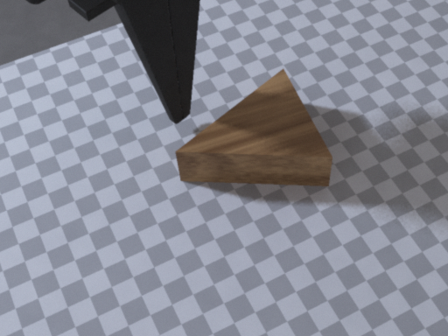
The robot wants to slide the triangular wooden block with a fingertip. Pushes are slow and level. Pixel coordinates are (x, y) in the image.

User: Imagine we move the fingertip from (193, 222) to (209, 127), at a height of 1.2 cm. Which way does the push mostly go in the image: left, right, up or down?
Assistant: up

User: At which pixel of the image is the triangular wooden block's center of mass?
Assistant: (264, 139)

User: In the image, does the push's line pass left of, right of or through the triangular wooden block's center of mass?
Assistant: Left of it

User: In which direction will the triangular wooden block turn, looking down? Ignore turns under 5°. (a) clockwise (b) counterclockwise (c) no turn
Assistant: a
